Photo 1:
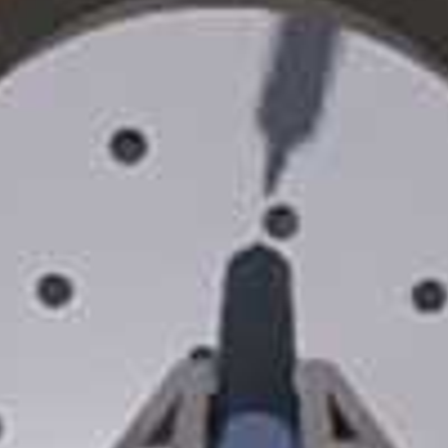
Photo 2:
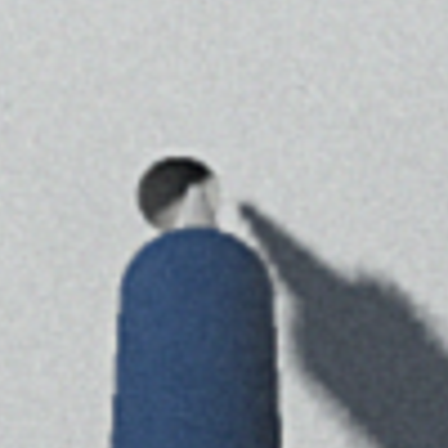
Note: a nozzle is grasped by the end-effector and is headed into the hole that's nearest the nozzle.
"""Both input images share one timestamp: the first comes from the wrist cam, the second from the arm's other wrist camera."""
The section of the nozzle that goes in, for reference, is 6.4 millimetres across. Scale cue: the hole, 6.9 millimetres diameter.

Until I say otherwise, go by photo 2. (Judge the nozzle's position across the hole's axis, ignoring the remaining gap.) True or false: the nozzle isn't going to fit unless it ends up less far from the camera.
False
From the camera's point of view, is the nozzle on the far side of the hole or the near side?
The near side
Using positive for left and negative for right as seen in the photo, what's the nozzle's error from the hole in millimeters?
-1.4 mm
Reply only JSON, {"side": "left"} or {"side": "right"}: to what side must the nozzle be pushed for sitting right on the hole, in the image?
{"side": "left"}
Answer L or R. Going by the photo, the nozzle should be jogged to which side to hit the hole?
L
